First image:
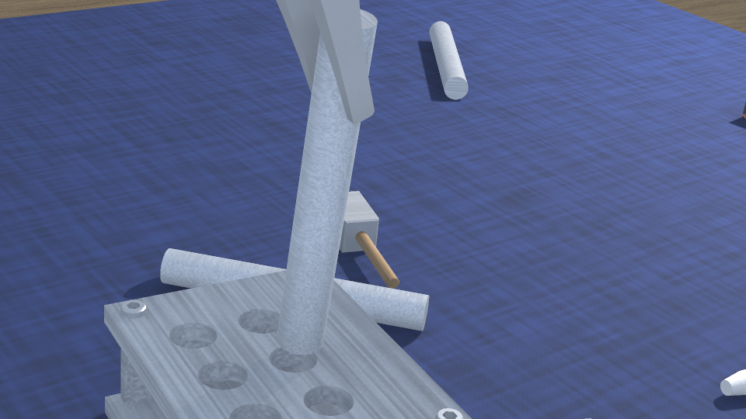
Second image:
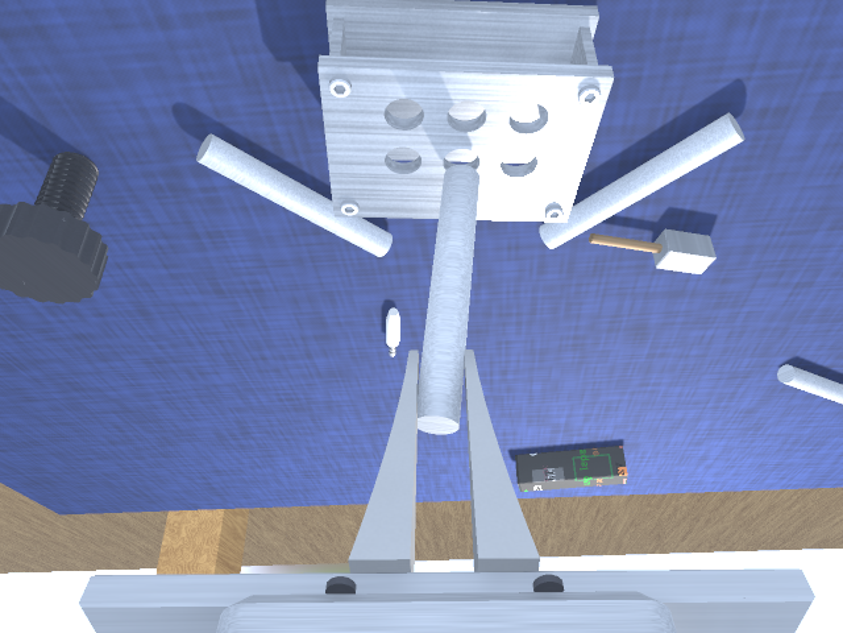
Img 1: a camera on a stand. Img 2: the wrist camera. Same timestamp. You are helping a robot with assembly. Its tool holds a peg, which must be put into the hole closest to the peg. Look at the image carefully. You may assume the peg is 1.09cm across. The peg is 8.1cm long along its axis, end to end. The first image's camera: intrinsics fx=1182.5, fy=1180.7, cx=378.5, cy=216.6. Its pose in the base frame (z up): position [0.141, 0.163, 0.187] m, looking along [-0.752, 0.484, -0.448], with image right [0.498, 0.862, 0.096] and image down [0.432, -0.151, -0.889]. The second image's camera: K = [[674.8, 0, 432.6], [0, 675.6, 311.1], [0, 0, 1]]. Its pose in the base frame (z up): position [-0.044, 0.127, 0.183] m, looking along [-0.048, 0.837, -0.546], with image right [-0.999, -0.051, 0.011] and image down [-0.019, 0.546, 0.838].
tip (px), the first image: (300, 340)
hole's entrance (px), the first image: (293, 358)
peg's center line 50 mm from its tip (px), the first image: (329, 153)
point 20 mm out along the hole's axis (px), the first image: (298, 284)
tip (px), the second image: (461, 177)
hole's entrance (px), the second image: (461, 162)
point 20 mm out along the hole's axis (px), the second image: (463, 212)
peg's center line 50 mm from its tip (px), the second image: (447, 316)
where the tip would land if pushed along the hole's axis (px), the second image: (461, 166)
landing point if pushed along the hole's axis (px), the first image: (298, 357)
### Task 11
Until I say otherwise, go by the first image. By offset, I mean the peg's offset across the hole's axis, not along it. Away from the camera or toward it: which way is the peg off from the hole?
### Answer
away
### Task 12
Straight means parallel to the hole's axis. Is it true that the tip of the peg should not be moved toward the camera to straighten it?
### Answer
No
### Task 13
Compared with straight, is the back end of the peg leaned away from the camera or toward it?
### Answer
Toward the camera
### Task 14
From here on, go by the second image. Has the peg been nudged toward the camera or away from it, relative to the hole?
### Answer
Away from it
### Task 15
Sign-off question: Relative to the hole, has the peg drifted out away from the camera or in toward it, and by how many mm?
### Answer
Out away from the camera, 1.4 mm
